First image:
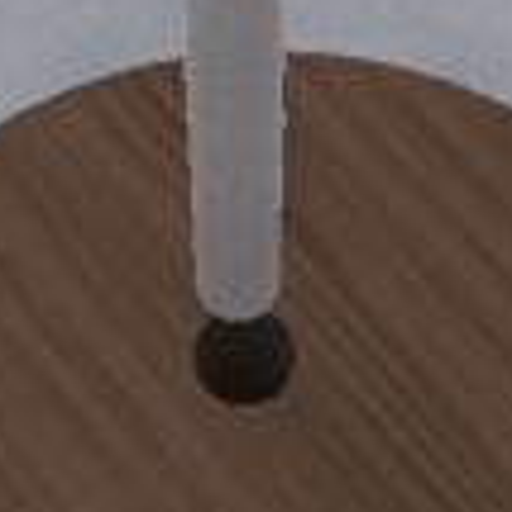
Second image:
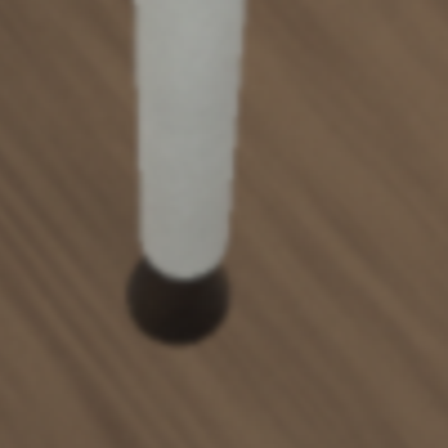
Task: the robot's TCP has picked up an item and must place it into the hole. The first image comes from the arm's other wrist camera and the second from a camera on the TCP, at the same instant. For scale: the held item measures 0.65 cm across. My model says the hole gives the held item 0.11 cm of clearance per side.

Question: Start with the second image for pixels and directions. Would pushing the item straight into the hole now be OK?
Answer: Yes. It's lined up and straight, so push it straight in.
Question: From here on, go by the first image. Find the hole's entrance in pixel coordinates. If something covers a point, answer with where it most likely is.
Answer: (244, 355)
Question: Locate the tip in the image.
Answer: (238, 280)
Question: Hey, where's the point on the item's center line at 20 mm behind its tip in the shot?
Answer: (235, 165)
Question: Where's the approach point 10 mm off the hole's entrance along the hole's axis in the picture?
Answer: (245, 307)
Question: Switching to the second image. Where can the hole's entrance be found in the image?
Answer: (178, 294)
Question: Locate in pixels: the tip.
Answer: (184, 235)
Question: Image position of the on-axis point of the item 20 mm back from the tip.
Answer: (186, 142)
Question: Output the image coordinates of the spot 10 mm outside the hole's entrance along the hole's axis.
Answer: (177, 256)
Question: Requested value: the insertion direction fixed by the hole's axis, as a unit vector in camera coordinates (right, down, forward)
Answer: [-0.01, 0.48, 0.88]
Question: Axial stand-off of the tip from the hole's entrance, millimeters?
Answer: 15.2 mm
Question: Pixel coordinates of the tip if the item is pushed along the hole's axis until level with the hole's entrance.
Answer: (185, 294)
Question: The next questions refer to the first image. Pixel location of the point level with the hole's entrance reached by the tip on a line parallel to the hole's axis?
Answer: (237, 355)
